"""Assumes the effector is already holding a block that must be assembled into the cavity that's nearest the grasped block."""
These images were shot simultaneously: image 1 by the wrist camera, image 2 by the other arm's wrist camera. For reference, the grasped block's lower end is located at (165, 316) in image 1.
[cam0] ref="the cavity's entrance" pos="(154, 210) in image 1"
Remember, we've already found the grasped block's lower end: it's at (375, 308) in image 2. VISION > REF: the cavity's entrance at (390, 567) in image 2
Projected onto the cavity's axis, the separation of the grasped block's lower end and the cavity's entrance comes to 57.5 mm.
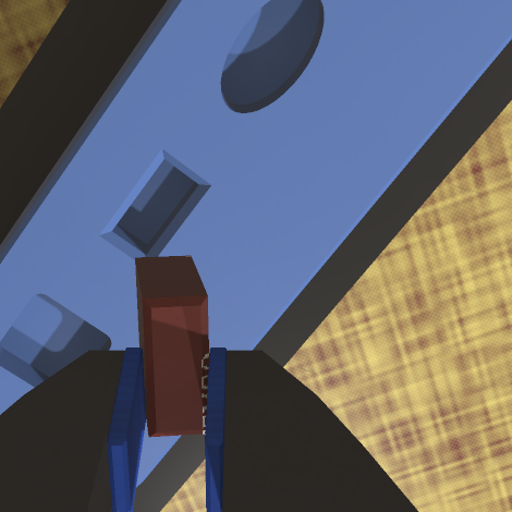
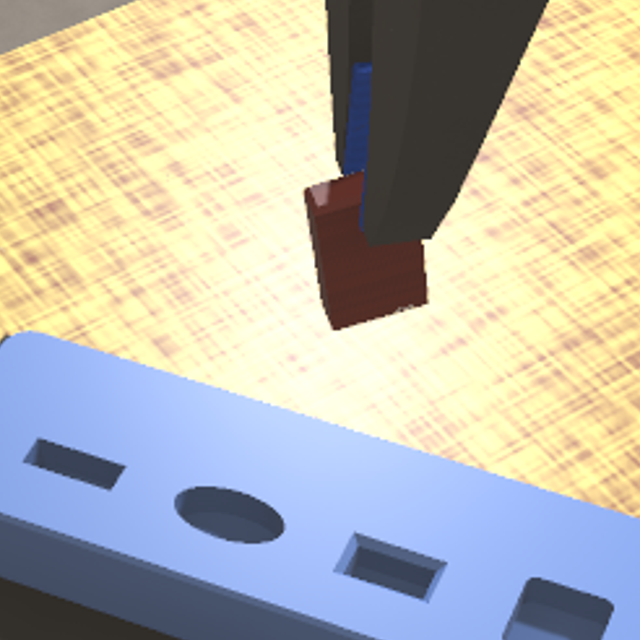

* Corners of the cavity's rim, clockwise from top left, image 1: (164, 161), (199, 187), (145, 257), (111, 233)
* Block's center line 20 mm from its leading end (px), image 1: (177, 367)
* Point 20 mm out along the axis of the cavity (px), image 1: (150, 248)
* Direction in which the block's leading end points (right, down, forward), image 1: [-0.13, -0.36, 0.92]
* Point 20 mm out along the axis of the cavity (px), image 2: (395, 491)
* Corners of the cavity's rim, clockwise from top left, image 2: (358, 540), (437, 565), (423, 595), (343, 568)
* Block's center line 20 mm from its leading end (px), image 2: (360, 189)
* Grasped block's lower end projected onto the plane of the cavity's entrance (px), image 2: (364, 558)
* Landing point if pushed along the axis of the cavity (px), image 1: (172, 187)
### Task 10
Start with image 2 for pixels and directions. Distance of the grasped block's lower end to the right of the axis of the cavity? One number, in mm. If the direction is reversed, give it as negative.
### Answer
-4.8
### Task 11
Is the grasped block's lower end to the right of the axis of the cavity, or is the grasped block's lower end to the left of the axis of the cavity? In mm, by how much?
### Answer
Left, 4.8 mm
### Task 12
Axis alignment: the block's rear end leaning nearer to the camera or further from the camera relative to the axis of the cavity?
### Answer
Further
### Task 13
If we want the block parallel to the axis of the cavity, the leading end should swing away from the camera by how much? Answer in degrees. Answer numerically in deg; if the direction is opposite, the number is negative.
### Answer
3
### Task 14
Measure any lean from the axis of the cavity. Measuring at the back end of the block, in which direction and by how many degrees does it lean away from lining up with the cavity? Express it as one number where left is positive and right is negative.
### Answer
+8°
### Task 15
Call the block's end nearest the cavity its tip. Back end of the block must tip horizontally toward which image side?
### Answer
Right
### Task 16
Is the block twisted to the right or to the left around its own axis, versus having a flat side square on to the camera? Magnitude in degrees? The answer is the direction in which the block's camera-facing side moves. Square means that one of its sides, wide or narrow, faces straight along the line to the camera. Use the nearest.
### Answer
Right, 11 degrees
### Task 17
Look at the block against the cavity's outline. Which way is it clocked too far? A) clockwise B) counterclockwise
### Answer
B
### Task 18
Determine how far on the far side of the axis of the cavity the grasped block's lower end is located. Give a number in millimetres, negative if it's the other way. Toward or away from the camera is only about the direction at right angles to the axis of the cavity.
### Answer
1.7
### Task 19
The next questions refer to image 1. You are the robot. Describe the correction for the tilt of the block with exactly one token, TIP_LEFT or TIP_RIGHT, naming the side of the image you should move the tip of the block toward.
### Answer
TIP_RIGHT
